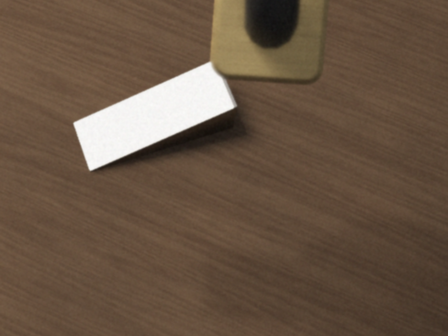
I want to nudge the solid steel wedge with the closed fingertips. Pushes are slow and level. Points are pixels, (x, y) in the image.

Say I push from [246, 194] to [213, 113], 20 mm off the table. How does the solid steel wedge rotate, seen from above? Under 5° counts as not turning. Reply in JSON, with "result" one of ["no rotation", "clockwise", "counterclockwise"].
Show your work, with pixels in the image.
In the image, it goes mostly up.
The center of mass is at [172, 113]. Projected to the push's height, it's at [173, 104].
The push's line passes right of the center of mass.
Pushing up, right of the center of mass, turns it counterclockwise.
Answer: {"result": "counterclockwise"}
